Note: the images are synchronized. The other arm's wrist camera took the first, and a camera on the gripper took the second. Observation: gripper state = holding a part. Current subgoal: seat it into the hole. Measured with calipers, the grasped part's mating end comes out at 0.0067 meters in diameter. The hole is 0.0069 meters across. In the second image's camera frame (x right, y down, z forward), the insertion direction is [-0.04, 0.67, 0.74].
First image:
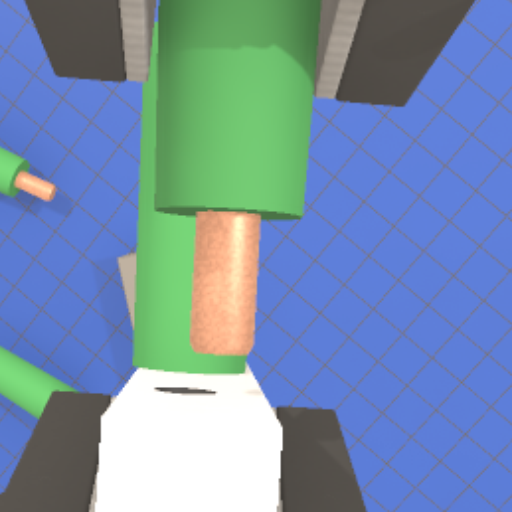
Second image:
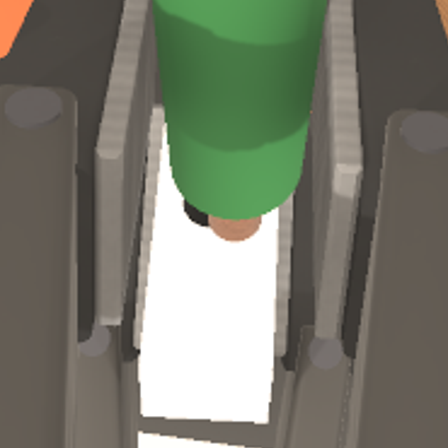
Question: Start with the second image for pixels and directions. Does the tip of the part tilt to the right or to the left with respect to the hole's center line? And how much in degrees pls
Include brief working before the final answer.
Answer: Tip at [235, 221]
30 mm back along its center line: [237, 85]
If it were straight, that would be at [242, 88]
The difference has a component of 4.4 px to the left
At about 9.23 px/mm, that's 4.4 / 9.23 = 0.5 mm
Its rear end leans asin(0.5 / 30) = 1° that way, so its tip points to the right
So: 1° right

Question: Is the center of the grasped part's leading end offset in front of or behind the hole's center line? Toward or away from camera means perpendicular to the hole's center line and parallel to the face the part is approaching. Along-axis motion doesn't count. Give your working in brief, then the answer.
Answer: The second image: tip at [235, 221], hole at [209, 203]
The first image: tip at [221, 353], hole at [185, 390]
Let g be the gap along the axis, d the offset away from the second image's camera, and s the offset to the right in the second image
s ≈ 3.3 mm
In the second image it looks -2.2 mm out along the axis: 0.48 g + 0.88 d - 0.02 s = -2.2
In the first image it looks 4.2 mm out along the axis: 0.99 g + 0.1 d = 4.2
Solving: g = 4.7 mm, d = -5.0 mm
So: In front
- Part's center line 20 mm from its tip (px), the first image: [231, 161]
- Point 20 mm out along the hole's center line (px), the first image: [198, 207]
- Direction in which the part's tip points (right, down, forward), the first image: [-0.05, 1.00, 0.03]
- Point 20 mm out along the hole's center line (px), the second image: [211, 120]
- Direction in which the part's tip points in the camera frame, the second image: [-0.03, 0.68, 0.73]
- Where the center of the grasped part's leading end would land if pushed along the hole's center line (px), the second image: [234, 239]
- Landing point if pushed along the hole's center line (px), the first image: [217, 397]

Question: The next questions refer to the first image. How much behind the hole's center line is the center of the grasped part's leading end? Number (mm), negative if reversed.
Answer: -4.9

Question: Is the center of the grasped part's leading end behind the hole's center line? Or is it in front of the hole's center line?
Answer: In front
